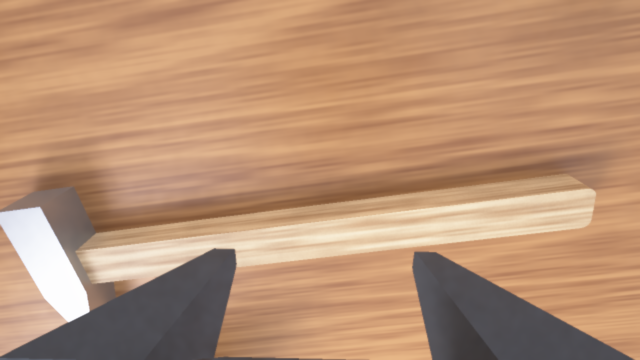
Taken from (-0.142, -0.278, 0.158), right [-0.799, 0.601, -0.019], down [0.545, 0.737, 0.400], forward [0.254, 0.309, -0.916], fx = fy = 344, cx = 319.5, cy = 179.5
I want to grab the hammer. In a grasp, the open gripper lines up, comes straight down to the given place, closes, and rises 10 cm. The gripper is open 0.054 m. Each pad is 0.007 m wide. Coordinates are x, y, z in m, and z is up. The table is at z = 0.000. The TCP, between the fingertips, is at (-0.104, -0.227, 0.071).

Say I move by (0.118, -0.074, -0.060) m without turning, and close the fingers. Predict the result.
It's held firmly, and lifts cleanly.

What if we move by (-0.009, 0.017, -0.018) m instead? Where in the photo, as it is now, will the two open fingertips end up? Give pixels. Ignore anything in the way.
(296, 245) and (445, 247)

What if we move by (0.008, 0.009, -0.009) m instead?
(242, 269) and (399, 272)

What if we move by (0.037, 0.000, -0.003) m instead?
(158, 304) and (316, 307)

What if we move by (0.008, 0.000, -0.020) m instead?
(234, 233) and (381, 235)

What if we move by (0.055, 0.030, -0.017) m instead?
(197, 343) and (326, 346)

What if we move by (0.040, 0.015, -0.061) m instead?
(227, 242) and (333, 243)

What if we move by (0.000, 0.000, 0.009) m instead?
(228, 275) and (420, 278)
